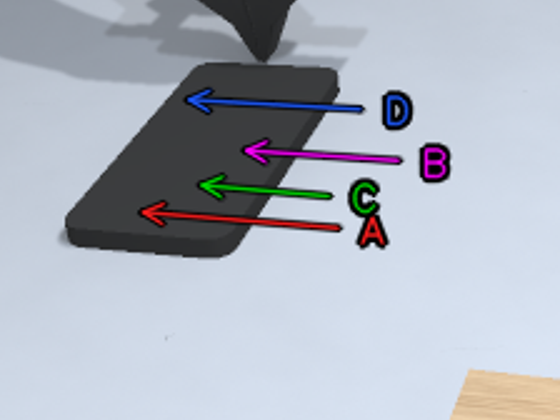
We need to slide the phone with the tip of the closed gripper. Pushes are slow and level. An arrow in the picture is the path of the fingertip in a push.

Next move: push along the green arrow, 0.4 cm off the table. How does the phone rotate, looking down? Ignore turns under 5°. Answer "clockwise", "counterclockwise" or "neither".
clockwise
